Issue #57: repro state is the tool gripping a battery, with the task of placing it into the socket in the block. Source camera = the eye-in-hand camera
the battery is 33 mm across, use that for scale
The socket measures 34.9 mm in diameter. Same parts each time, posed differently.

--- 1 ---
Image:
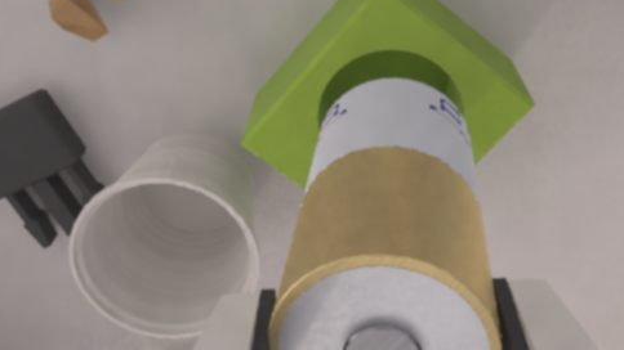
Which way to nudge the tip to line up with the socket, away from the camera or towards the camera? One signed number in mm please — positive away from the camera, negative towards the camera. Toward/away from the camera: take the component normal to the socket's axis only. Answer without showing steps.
0.4
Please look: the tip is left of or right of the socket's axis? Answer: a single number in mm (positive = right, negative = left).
0.2
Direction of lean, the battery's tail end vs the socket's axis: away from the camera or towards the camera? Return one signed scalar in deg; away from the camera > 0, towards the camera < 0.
0

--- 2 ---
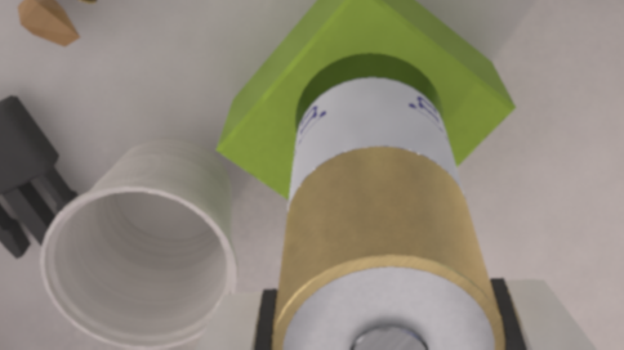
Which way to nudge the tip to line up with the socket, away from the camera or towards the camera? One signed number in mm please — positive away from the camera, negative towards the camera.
0.0
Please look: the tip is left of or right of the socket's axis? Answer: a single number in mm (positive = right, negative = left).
0.0
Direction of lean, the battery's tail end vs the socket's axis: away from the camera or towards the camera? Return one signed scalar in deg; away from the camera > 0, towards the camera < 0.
0

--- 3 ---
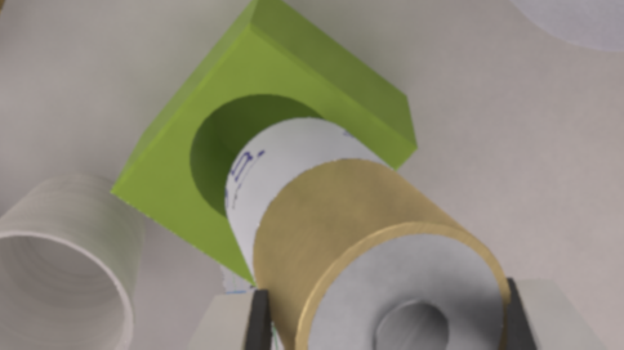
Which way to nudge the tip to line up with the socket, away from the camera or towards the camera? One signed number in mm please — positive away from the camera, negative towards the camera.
-1.5
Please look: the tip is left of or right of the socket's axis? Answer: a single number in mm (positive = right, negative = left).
8.3
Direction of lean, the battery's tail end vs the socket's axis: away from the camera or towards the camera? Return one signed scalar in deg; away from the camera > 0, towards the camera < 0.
-14

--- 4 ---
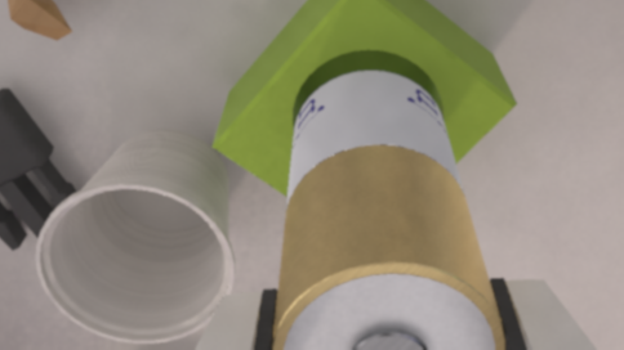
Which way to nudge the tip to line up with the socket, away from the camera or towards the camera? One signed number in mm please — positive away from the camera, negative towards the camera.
0.5
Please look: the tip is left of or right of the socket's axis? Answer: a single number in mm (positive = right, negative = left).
0.0
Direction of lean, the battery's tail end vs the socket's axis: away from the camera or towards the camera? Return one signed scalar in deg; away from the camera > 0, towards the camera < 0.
0

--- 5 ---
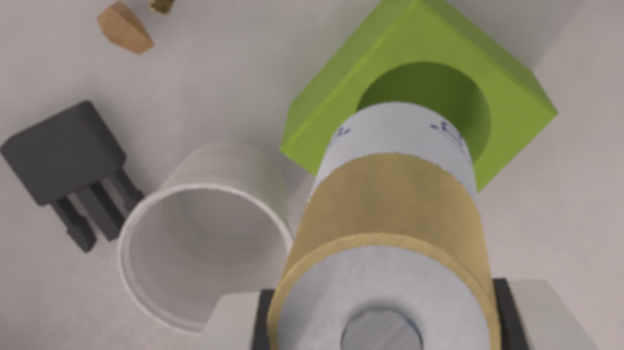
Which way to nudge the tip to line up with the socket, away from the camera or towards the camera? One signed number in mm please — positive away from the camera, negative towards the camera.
1.4
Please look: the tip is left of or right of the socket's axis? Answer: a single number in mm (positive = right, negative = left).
-7.6
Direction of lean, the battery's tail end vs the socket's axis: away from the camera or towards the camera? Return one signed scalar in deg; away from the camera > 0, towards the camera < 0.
-7

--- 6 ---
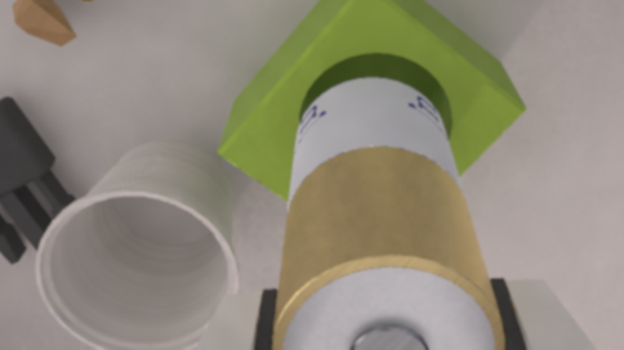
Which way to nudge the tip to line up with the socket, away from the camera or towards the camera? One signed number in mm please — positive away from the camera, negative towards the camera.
-1.8
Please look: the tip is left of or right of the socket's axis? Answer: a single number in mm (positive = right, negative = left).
-1.4
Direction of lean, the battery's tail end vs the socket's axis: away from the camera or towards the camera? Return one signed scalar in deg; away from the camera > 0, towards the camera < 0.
0

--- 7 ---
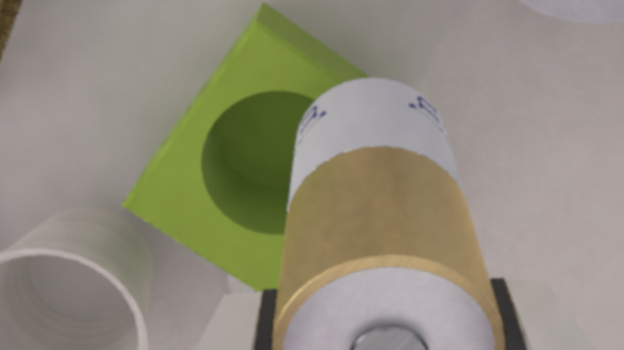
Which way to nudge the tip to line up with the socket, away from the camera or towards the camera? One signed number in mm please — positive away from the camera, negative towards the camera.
5.3
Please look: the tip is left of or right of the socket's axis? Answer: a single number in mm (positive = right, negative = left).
21.1
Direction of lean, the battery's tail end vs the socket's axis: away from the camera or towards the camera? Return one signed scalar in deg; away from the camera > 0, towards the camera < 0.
9

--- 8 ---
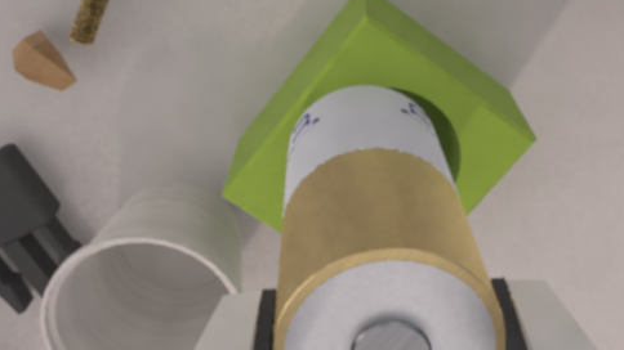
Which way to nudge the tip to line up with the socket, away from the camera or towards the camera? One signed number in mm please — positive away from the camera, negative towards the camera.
2.1
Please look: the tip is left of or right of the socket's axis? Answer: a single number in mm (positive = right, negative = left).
-4.1
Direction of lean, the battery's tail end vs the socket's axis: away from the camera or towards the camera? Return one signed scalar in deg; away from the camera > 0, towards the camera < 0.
0
